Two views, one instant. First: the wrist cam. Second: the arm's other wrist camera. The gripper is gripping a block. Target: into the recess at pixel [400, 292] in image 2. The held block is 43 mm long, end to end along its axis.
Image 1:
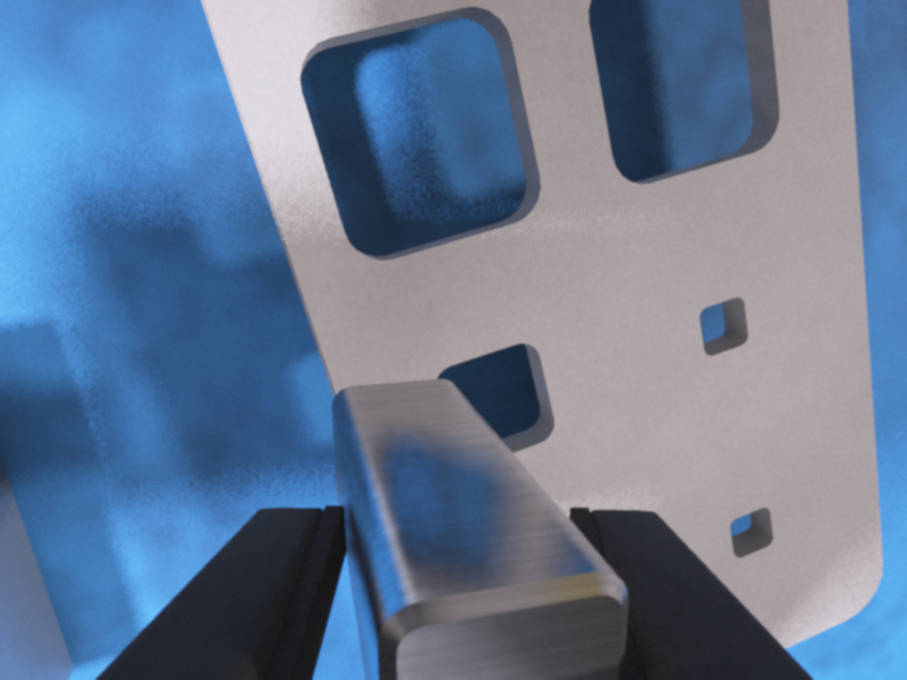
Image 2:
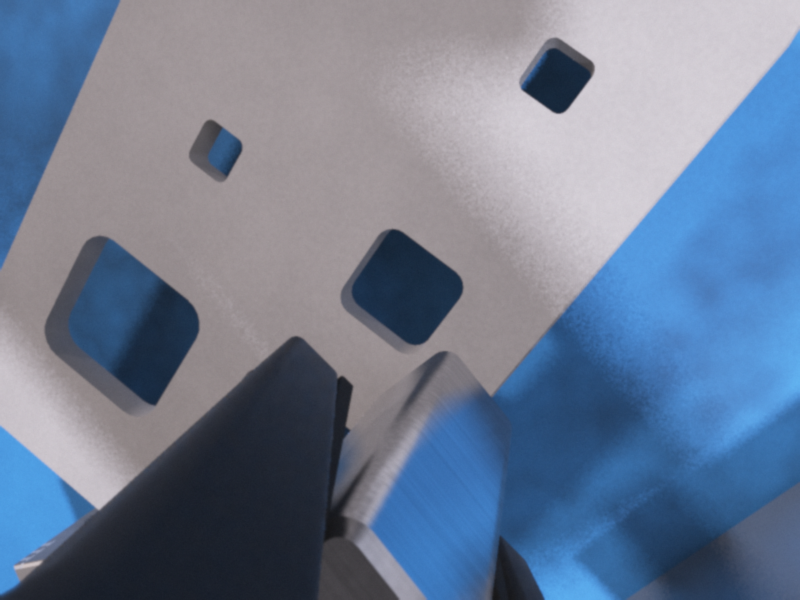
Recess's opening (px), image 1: (496, 406)
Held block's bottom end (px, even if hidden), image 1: (397, 440)
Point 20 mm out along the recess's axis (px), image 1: (547, 458)
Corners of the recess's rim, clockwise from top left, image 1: (430, 372), (535, 337), (558, 436), (458, 472)
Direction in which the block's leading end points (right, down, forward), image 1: [-0.25, -0.22, 0.94]
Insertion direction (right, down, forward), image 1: [-0.25, -0.22, 0.94]
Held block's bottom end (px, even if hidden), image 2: (441, 415)
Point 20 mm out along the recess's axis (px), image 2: (363, 318)
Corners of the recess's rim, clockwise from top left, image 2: (388, 220), (471, 283), (411, 361), (333, 301)
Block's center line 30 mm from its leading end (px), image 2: (385, 542)
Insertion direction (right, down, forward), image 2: [0.24, -0.18, 0.95]
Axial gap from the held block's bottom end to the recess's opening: 14.5 mm
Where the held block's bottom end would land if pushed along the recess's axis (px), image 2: (456, 382)
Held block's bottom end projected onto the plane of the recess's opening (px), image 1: (381, 402)

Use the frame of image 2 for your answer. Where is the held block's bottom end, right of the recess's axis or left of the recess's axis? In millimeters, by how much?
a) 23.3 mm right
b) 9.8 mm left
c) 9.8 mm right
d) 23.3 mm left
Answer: c

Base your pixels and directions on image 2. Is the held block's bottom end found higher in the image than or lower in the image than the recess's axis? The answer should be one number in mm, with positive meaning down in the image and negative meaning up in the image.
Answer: +14.9

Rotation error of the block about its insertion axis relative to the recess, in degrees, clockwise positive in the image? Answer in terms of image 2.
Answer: +14.4

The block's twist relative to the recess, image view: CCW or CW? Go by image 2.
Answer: CW

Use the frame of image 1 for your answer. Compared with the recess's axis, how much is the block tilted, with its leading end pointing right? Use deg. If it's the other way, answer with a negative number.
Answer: 0.0
